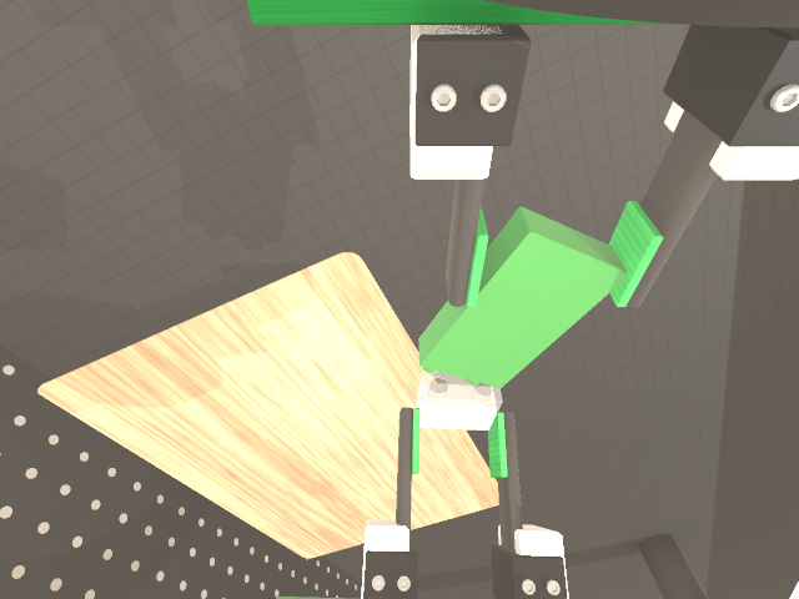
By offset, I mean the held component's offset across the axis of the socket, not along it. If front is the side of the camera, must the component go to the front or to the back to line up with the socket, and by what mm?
To the back, 5.2 mm.
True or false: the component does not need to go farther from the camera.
False
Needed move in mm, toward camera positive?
-5.2 mm
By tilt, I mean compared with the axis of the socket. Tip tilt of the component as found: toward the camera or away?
As found, the tip is tilted 7.0° toward the camera.
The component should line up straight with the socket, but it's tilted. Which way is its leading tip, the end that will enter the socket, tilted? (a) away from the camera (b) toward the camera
b
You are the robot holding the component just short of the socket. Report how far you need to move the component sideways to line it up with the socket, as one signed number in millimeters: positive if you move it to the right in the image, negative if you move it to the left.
+5.1 mm
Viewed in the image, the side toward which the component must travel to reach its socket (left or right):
Right
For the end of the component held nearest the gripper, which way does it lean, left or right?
right
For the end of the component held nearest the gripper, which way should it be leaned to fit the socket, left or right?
left
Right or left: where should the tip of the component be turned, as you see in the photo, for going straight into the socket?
right
